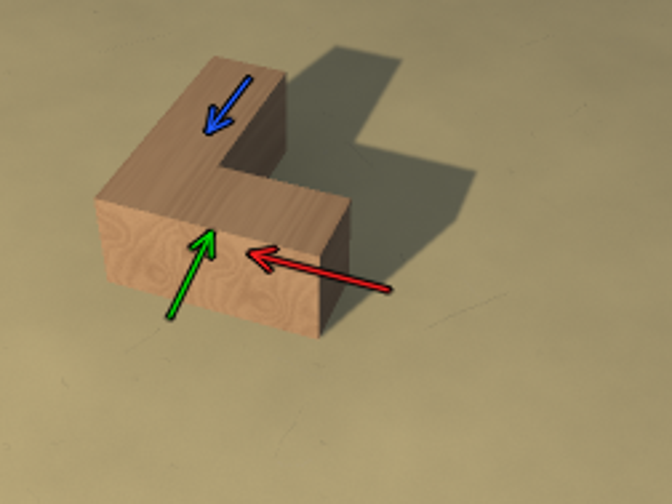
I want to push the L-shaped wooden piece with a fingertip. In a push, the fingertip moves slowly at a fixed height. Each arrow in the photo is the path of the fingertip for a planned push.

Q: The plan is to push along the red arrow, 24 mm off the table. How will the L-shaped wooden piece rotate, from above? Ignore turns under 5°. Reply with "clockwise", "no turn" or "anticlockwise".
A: clockwise
